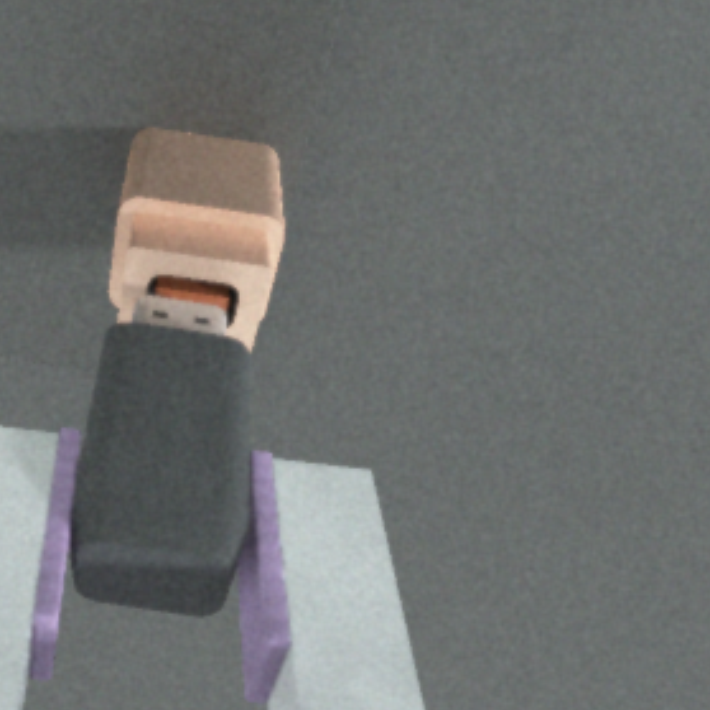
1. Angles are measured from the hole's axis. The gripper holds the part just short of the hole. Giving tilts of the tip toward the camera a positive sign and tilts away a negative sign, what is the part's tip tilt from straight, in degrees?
+2°

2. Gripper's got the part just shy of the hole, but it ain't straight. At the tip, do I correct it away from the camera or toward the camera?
Away

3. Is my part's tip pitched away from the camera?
No.

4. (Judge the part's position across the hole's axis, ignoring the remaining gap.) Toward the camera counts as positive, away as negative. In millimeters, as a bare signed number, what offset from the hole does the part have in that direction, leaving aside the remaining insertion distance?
-0.9

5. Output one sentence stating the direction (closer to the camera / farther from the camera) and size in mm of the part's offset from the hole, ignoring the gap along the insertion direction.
The part is 0.9 mm farther from the camera.

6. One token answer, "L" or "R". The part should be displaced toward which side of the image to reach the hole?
R

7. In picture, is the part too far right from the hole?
No
